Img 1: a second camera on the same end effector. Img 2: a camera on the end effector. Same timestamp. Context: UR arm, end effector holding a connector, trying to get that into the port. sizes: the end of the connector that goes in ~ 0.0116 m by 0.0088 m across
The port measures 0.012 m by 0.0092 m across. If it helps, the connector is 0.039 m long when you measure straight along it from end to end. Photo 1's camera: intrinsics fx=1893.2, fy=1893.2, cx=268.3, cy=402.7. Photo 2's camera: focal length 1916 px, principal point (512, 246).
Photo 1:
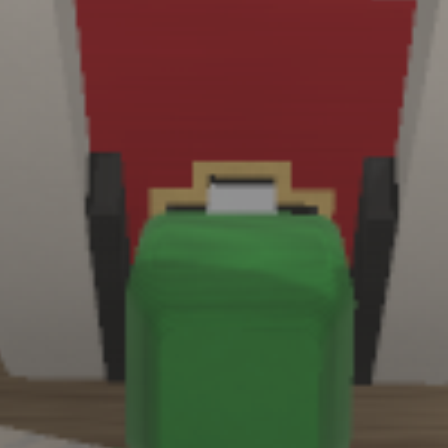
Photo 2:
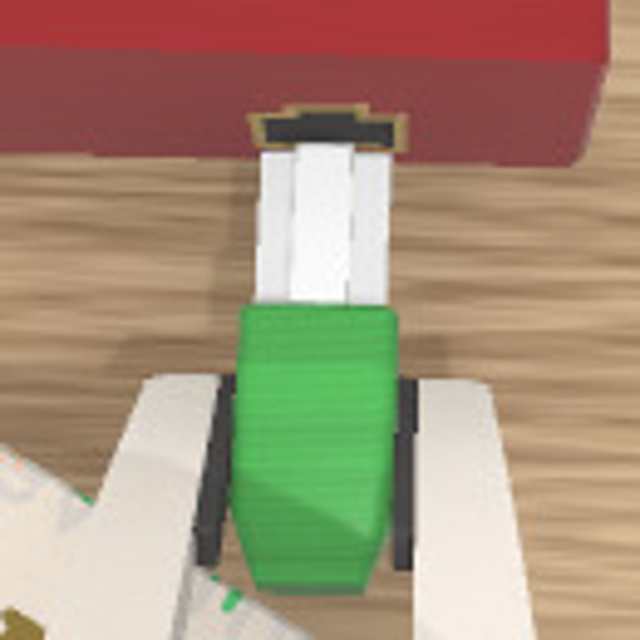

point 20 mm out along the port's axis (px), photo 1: (241, 307)
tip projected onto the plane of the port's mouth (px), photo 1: (241, 246)
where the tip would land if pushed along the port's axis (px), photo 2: (329, 132)
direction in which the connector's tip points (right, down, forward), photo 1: [-0.01, -0.29, 0.96]
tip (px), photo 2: (327, 163)
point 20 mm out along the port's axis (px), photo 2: (321, 341)
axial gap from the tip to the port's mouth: 3.0 mm
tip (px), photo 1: (241, 254)
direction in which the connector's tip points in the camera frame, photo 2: [0.01, -0.96, 0.29]
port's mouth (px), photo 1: (241, 247)
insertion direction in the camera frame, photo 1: [-0.01, -0.29, 0.96]
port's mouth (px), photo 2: (329, 132)
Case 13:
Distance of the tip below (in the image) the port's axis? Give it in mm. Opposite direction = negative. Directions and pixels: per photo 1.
-0.1
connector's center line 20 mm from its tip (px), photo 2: (319, 374)
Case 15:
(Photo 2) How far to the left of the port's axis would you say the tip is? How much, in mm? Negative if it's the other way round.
0.0
